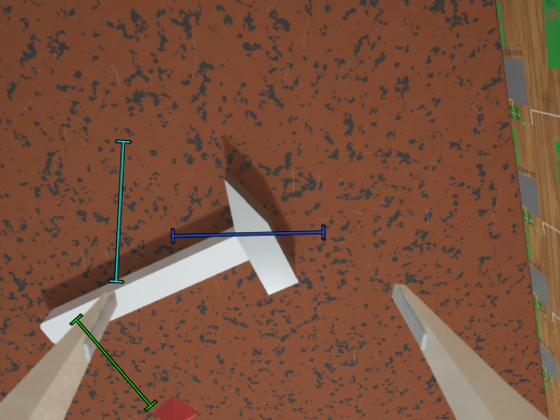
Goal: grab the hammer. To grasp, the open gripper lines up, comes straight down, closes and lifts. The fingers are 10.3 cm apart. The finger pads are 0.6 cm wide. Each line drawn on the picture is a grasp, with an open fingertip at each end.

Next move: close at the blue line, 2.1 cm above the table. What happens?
It's held firmly, and lifts cleanly.
